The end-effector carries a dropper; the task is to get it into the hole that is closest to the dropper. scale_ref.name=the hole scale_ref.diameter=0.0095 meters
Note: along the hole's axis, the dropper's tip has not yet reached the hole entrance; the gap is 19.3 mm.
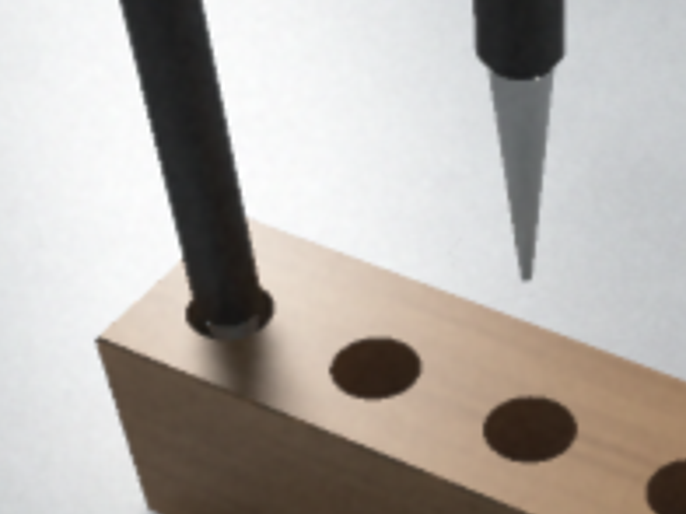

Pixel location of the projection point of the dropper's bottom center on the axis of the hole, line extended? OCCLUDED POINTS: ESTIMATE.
x=525, y=277
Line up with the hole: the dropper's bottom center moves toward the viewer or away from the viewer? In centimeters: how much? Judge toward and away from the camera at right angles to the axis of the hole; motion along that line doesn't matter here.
Away, 0.01 cm
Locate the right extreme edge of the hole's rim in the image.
x=577, y=427
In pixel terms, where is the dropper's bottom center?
x=526, y=277
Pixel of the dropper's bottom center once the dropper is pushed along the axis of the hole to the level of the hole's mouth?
x=531, y=429
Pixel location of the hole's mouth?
x=530, y=429
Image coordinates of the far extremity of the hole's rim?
x=529, y=396
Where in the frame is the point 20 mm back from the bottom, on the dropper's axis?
x=521, y=82
